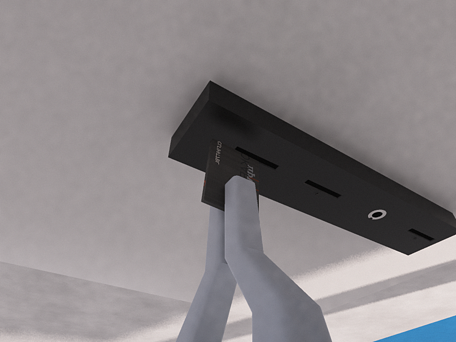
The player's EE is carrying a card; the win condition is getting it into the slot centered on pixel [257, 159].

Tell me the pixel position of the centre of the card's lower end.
(235, 151)
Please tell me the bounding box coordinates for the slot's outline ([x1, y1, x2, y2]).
[234, 147, 279, 169]
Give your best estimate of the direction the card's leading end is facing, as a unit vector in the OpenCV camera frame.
[0.07, -0.75, 0.66]
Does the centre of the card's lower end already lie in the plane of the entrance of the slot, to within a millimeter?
no
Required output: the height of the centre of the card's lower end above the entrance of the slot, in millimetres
7.7
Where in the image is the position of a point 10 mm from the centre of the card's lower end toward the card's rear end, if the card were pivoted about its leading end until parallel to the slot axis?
(235, 168)
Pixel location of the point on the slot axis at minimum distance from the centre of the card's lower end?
(258, 170)
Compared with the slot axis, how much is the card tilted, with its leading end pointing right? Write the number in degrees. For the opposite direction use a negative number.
4
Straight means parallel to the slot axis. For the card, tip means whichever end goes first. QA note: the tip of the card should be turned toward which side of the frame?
Left
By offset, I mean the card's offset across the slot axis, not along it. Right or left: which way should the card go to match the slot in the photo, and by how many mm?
Right, 9.8 mm
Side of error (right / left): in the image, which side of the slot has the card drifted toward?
Left
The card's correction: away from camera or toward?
Away from the camera.
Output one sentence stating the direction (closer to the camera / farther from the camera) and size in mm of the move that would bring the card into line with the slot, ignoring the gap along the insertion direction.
Move it 13.6 mm farther from the camera.
